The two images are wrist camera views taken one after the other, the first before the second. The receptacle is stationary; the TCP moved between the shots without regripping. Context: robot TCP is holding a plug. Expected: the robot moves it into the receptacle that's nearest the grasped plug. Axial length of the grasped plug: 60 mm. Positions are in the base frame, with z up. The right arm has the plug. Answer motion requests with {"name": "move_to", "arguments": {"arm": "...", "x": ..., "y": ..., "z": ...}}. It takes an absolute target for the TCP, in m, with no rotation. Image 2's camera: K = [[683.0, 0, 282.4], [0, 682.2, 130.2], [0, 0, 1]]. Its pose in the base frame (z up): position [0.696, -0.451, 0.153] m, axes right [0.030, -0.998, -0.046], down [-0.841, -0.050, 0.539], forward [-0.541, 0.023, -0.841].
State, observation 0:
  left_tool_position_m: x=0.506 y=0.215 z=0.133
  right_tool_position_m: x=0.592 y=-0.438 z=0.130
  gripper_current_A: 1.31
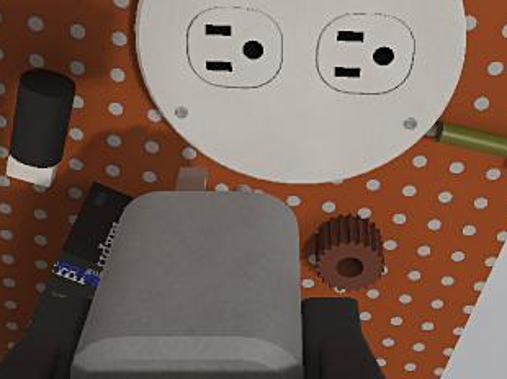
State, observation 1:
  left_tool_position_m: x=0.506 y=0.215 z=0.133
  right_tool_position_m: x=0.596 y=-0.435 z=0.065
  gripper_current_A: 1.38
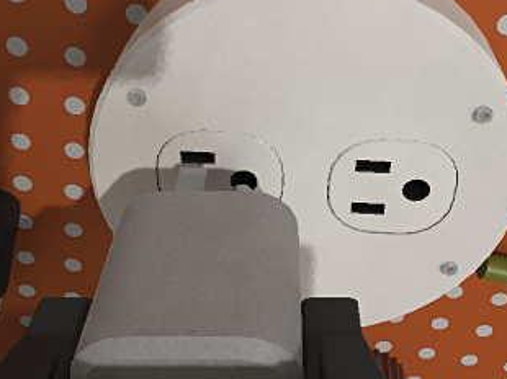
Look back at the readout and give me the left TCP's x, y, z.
x=0.506 y=0.215 z=0.133

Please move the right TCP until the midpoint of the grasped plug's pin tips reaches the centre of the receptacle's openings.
{"name": "move_to", "arguments": {"arm": "right", "x": 0.596, "y": -0.435, "z": 0.061}}

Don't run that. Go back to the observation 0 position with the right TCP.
{"name": "move_to", "arguments": {"arm": "right", "x": 0.592, "y": -0.438, "z": 0.130}}
